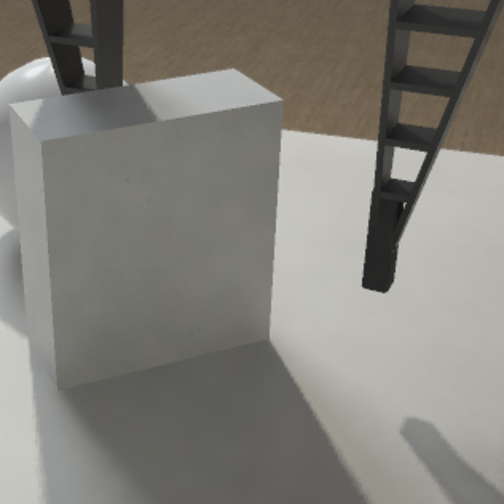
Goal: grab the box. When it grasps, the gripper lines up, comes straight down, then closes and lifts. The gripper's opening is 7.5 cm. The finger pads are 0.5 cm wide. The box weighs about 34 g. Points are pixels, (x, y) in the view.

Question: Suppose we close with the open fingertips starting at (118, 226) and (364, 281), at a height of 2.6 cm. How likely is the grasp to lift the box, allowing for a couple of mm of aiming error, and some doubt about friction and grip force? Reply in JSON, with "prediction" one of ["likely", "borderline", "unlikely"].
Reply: {"prediction": "borderline"}
